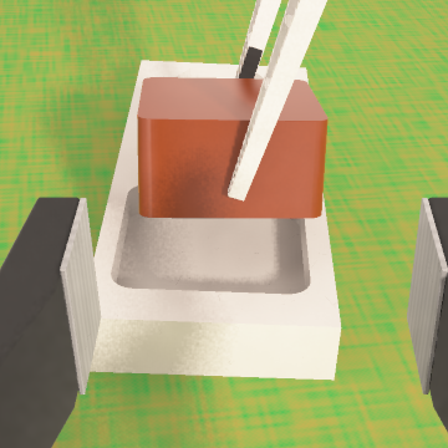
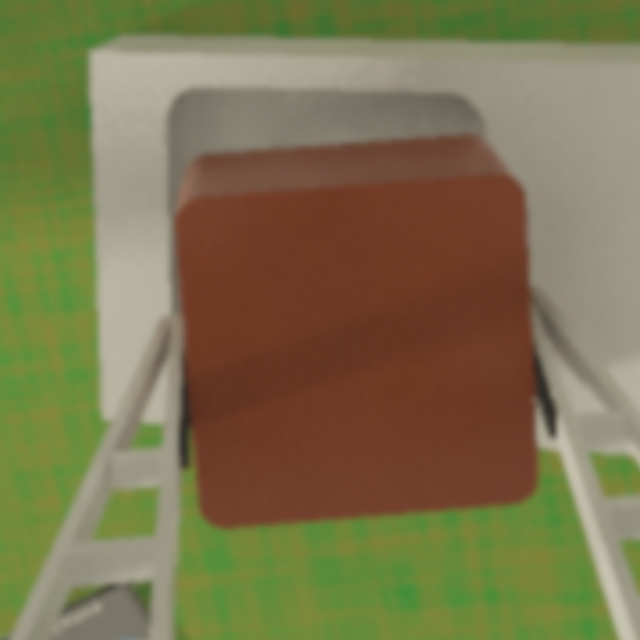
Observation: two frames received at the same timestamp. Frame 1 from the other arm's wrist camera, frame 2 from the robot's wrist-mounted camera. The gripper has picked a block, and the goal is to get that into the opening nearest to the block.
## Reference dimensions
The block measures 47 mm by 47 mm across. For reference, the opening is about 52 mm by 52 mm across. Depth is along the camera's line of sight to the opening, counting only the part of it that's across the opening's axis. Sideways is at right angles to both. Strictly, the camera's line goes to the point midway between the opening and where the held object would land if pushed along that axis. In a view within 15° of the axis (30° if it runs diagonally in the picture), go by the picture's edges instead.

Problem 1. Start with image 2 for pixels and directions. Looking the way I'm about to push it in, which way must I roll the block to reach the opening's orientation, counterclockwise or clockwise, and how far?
Clockwise, 3°.
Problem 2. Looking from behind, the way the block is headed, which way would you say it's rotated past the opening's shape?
Counterclockwise.
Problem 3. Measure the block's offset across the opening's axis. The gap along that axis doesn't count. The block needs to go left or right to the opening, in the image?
Left
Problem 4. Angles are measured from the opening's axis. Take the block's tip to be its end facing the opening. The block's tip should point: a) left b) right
b
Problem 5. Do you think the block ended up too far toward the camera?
No
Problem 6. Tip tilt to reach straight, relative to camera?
6° toward the camera.
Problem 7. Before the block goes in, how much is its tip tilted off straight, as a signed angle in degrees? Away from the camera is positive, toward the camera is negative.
+6°
